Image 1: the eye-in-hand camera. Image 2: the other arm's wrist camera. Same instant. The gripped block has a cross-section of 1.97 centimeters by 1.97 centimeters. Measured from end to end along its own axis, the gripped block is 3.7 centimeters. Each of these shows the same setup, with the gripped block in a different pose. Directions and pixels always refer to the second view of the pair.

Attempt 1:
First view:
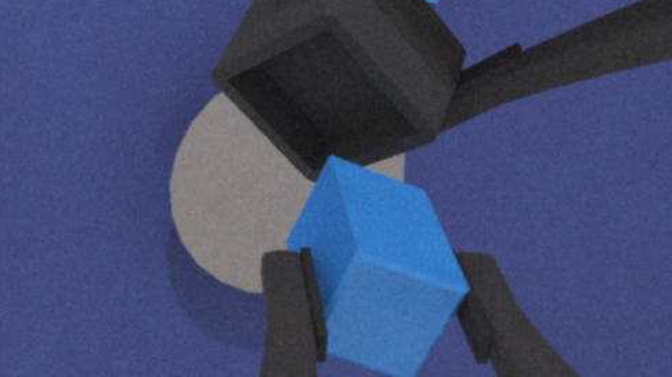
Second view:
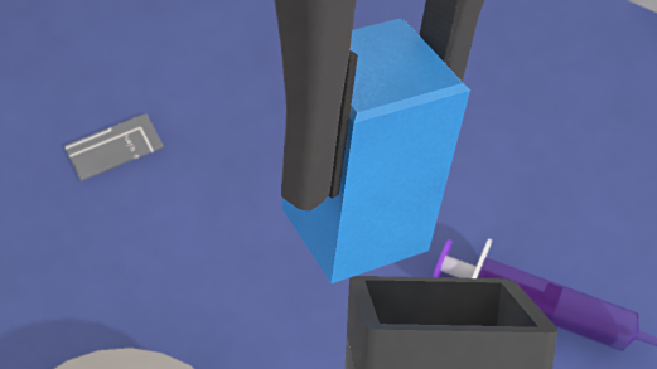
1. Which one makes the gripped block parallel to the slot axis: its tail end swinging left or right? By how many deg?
Left, 6°
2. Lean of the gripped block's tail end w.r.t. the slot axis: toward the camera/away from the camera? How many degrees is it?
Toward, 32°
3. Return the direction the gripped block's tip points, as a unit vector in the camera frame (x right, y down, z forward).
[-0.04, 0.61, 0.79]

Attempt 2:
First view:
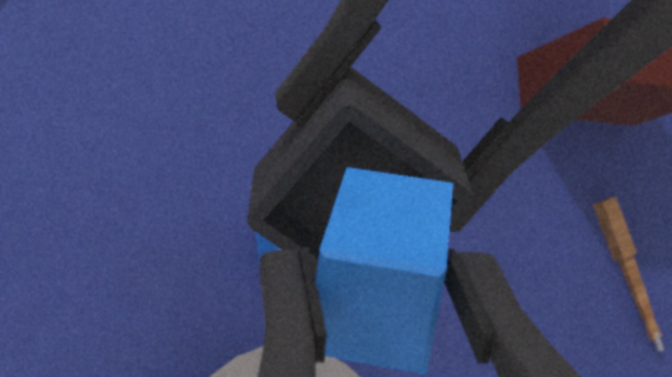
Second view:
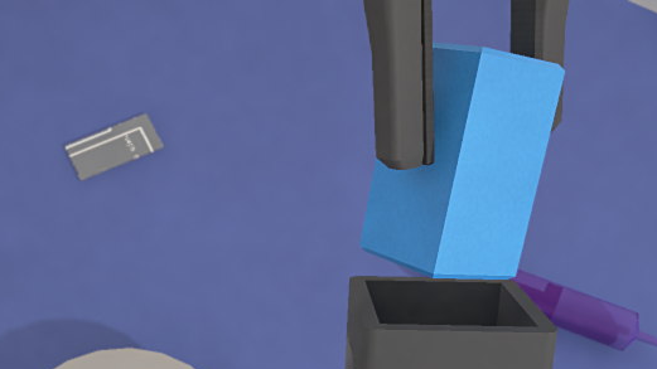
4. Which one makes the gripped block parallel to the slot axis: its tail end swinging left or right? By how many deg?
Left, 7°
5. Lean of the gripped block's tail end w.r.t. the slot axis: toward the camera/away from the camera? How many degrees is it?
Away, 5°
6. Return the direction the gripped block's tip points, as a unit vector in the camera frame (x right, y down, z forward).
[-0.16, 0.95, 0.27]

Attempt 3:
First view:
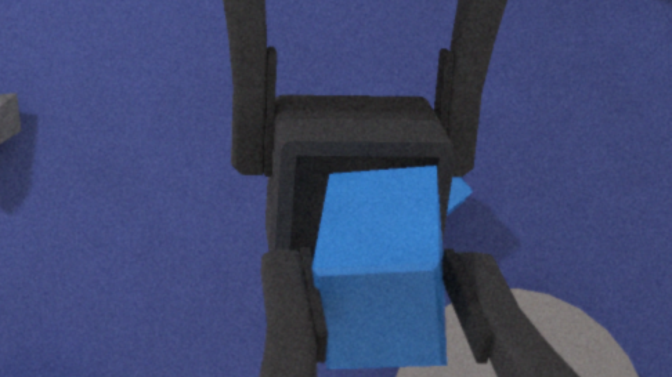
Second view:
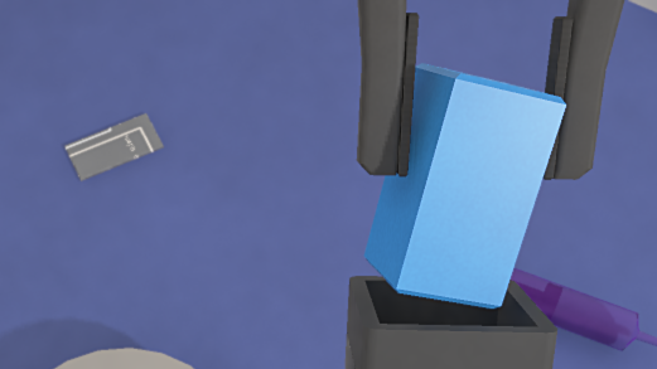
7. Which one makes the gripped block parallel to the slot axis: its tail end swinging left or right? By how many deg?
Left, 11°
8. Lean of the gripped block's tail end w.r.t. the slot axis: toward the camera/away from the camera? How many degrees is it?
Away, 3°
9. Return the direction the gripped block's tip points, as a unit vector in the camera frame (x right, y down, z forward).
[-0.22, 0.92, 0.32]
